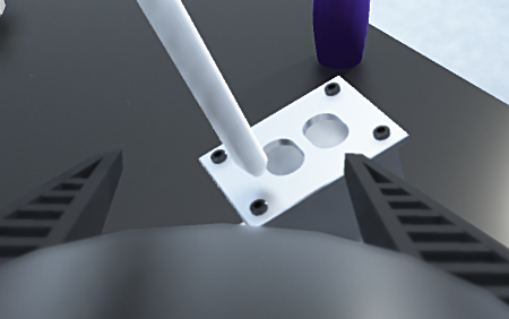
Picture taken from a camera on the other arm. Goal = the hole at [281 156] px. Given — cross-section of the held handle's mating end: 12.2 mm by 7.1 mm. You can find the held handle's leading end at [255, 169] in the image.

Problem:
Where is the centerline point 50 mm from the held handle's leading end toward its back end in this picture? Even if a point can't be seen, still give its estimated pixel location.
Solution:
[178, 34]

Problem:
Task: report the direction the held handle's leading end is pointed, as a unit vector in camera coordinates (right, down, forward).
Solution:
[0.36, 0.60, 0.72]

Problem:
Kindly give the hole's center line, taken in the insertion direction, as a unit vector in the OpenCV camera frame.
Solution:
[0.30, 0.64, 0.71]

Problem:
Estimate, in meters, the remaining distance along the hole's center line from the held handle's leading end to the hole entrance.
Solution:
0.0058 m

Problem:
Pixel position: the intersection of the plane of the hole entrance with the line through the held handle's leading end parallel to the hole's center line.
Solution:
[261, 182]

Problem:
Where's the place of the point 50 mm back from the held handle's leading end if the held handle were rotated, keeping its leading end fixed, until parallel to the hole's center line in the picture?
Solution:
[192, 25]

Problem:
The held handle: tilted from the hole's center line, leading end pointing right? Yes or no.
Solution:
yes

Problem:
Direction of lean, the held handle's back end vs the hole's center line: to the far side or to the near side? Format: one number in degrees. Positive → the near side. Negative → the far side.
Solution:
1

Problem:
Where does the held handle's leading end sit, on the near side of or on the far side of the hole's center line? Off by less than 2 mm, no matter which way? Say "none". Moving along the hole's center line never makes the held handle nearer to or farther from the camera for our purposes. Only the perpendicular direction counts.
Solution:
near side

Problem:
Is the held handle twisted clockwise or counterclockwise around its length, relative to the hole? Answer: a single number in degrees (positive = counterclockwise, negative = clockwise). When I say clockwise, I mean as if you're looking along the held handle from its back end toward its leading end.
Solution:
11

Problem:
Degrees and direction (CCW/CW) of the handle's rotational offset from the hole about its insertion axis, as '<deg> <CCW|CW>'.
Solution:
11 CCW
